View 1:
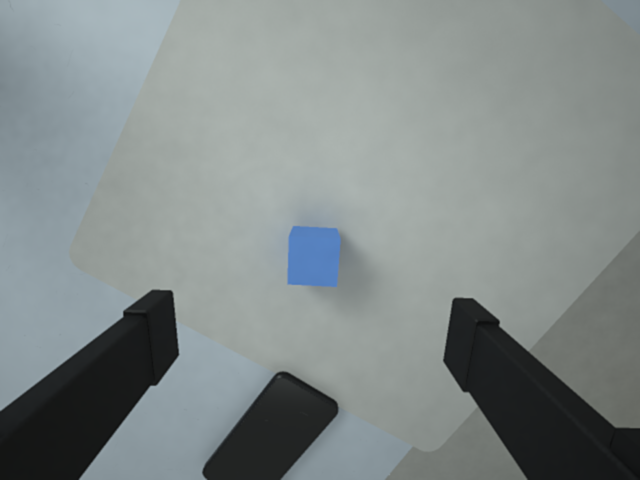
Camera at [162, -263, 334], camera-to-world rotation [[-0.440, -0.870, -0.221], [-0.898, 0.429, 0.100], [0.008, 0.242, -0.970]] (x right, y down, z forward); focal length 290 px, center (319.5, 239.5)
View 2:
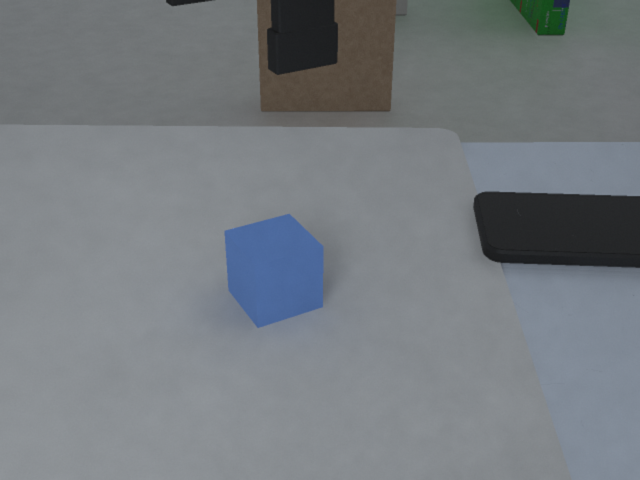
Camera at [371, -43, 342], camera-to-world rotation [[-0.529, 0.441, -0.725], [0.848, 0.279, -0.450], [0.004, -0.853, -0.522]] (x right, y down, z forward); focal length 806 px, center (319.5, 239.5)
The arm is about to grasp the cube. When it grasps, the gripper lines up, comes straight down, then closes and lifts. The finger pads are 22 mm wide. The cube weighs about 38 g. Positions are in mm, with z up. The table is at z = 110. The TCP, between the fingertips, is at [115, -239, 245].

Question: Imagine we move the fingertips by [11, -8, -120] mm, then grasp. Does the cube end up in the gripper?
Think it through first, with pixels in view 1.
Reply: Open fingertips: [255, 220] and [381, 224]
Their height above the table: 16 mm
Way in: clear.
The fingers overlap it by 19 mm from their tips.
Width at the pads: 34 mm
Once gripped, the pads press on it head-on.
Weight: about 38 g
Center of mass: [313, 254], 17 mm horizontally from the middle of where it's gripped
The pads can hold that.
Answer: Yes.

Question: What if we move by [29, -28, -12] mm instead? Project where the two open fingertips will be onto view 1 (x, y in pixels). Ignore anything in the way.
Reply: [215, 205] and [479, 213]

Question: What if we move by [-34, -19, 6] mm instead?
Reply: [272, 390] and [540, 395]

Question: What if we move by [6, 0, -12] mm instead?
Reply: [182, 293] and [427, 299]

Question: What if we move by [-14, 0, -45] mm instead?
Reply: [234, 300] and [418, 304]

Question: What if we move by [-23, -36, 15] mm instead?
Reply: [301, 363] and [609, 370]

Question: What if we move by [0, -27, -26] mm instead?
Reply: [262, 264] and [481, 271]

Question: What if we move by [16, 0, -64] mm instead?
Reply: [216, 237] and [385, 242]
